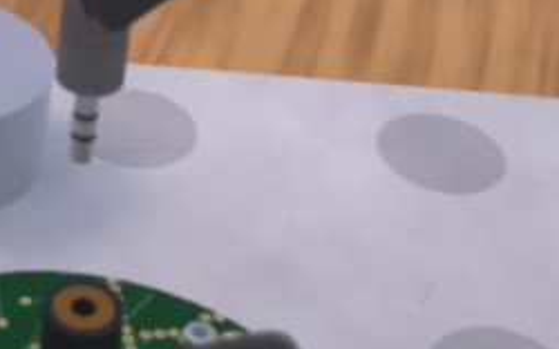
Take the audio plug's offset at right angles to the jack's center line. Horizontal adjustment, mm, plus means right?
3 mm
